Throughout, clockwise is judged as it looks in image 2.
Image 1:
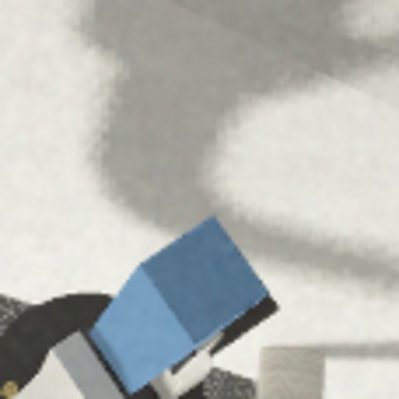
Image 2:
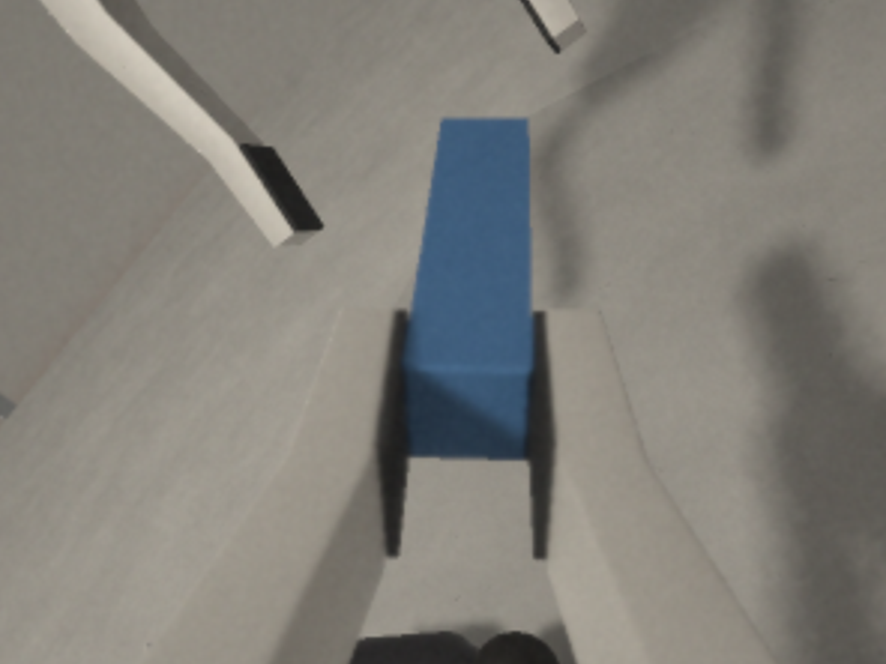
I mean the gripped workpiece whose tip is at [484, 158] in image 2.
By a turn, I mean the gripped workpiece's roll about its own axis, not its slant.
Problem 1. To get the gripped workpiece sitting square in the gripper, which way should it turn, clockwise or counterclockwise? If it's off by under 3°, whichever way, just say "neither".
neither
